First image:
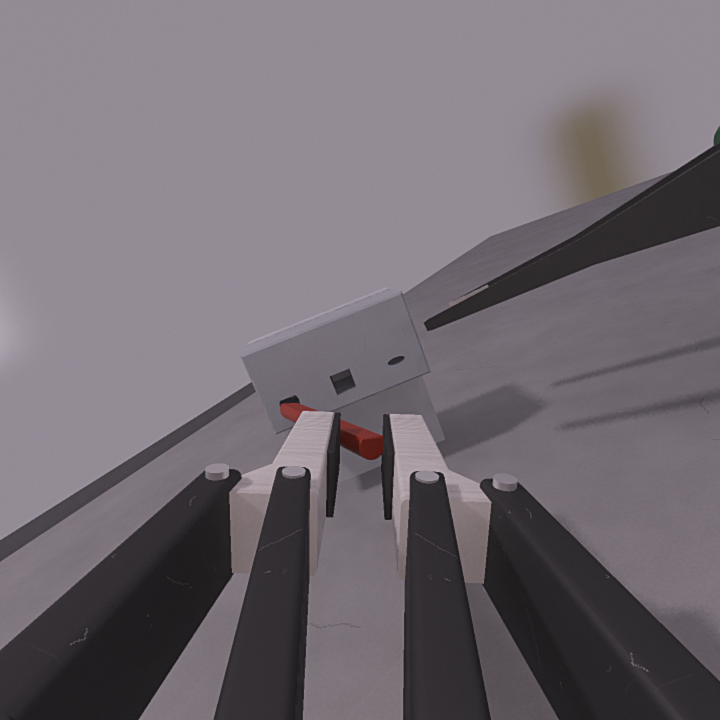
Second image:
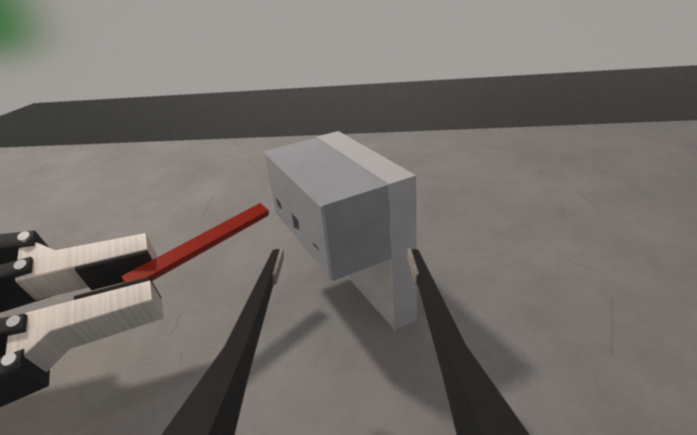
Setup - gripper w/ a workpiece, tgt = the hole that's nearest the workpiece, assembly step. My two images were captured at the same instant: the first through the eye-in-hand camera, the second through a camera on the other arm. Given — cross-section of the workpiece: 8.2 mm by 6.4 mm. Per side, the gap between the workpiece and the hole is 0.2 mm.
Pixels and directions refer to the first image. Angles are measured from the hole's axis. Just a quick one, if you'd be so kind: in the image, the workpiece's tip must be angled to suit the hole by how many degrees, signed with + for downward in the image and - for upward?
-6°
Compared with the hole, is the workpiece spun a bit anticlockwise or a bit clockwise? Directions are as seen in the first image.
clockwise
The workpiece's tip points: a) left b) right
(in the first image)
a
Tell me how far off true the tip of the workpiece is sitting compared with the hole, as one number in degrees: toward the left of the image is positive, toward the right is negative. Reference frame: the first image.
19°
